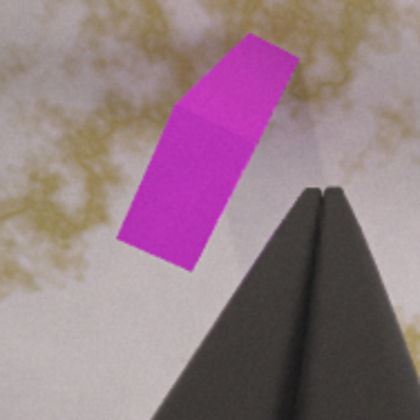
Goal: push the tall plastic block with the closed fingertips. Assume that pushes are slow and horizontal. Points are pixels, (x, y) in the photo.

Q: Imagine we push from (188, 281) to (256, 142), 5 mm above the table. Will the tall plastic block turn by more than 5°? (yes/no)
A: yes

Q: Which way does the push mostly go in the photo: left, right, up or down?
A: up
